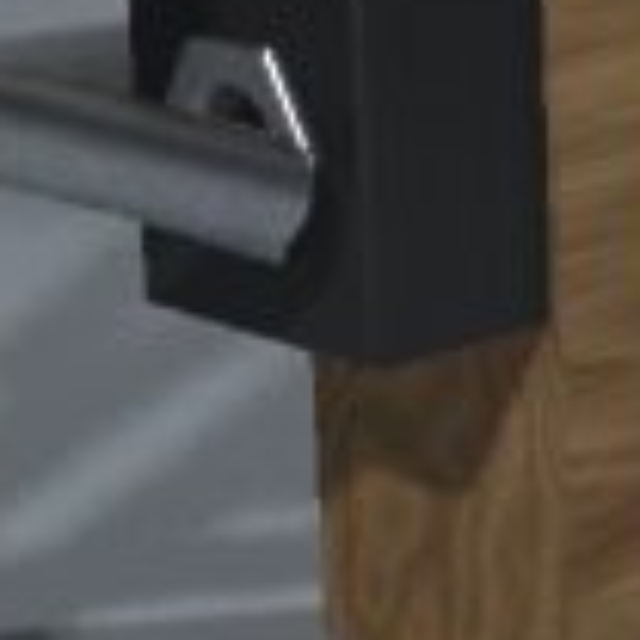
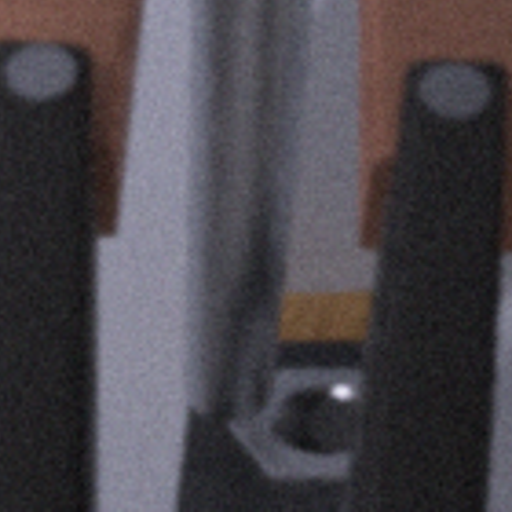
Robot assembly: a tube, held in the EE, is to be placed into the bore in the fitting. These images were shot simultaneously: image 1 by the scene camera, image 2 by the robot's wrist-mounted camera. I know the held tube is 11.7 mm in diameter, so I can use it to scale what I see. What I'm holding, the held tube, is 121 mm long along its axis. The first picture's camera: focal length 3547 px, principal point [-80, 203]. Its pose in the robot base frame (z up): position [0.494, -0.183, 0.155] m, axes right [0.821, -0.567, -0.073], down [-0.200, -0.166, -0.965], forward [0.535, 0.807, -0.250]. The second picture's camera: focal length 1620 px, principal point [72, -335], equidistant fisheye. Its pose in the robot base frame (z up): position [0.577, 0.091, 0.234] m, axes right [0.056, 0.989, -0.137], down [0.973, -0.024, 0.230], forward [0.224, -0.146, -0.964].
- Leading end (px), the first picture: [274, 194]
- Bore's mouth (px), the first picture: [230, 149]
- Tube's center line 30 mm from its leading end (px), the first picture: [31, 131]
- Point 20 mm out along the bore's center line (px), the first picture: [74, 188]
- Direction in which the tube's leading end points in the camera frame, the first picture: [0.82, 0.20, 0.54]
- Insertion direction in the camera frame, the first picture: [0.82, -0.20, 0.54]
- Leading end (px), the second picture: [228, 383]
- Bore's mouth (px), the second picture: [325, 419]
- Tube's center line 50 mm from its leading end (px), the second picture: [243, 158]
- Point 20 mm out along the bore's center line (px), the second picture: [328, 297]
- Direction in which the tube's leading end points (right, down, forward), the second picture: [0.04, 0.81, 0.59]
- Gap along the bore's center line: 4.8 mm
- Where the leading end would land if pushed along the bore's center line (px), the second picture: [228, 411]
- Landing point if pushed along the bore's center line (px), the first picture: [311, 184]

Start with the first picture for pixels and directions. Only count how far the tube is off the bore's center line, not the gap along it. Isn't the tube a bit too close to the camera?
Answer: Yes

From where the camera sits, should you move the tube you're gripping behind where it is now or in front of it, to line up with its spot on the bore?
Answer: Behind

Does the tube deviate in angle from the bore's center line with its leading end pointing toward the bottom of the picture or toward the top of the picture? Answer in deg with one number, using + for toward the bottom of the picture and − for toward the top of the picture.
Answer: +22.7

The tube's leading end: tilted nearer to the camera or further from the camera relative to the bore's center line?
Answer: Further

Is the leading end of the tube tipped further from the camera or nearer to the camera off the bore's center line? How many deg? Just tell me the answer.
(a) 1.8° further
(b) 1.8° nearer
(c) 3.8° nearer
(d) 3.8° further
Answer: d
